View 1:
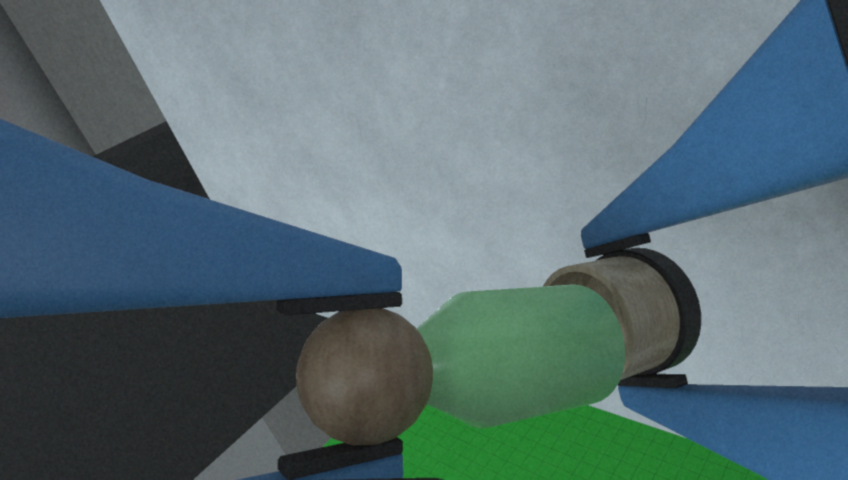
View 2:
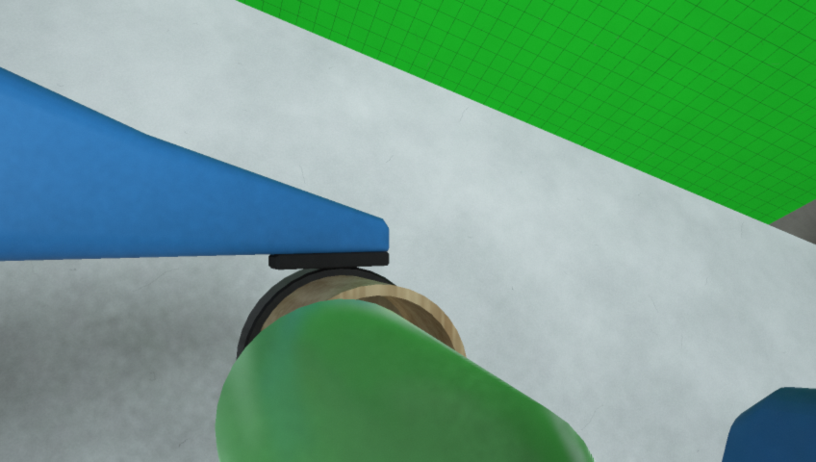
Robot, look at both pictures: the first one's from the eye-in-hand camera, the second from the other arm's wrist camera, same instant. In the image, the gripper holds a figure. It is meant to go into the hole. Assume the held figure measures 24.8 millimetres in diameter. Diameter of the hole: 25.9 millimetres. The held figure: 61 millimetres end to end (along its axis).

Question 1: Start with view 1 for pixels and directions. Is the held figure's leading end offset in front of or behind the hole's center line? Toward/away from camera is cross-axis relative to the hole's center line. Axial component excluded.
In front

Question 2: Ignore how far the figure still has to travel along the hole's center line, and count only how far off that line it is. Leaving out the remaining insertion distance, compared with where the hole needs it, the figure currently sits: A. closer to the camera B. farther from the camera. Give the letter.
A

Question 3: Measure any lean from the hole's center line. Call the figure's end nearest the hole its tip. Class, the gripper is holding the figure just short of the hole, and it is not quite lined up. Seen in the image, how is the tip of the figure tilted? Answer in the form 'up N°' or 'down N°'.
down 6°

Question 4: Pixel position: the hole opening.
[581, 325]

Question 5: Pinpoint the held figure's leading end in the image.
[577, 343]

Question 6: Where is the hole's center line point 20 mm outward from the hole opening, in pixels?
[518, 342]

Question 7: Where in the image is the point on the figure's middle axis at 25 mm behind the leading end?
[484, 356]

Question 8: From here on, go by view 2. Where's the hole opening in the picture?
[376, 389]

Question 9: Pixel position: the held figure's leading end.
[333, 409]

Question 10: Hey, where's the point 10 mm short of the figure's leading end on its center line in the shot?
[363, 451]

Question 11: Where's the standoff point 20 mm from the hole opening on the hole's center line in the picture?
[444, 440]

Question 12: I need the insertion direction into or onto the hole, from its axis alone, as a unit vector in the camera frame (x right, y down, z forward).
[-0.40, 0.00, 0.92]

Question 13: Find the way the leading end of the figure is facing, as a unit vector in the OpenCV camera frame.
[-0.40, -0.10, 0.91]

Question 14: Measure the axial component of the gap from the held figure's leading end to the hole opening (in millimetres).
12.5

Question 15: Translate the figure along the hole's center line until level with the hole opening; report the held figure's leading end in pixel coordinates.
[307, 380]

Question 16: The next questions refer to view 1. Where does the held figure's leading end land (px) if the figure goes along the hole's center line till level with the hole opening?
[616, 331]

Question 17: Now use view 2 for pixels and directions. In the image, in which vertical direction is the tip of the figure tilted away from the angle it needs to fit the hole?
Up

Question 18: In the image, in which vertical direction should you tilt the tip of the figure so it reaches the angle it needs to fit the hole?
Down
